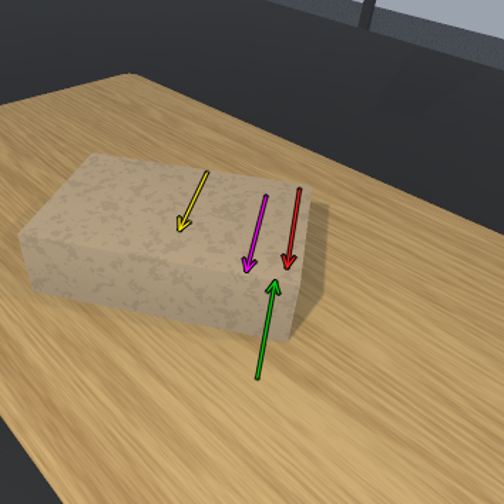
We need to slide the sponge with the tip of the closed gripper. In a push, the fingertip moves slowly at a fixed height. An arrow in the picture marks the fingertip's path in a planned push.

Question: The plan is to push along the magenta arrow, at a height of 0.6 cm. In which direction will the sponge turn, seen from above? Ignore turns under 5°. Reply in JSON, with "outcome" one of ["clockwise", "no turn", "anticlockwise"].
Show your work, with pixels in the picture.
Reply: The push goes from (266, 196) to (246, 271).
In the picture, it goes mostly down.
The center of mass is at (178, 236). Projected to the push's height, it's at (178, 251).
The push's line passes right of the center of mass.
Pushing down, right of the center of mass, turns it clockwise.
Answer: {"outcome": "clockwise"}
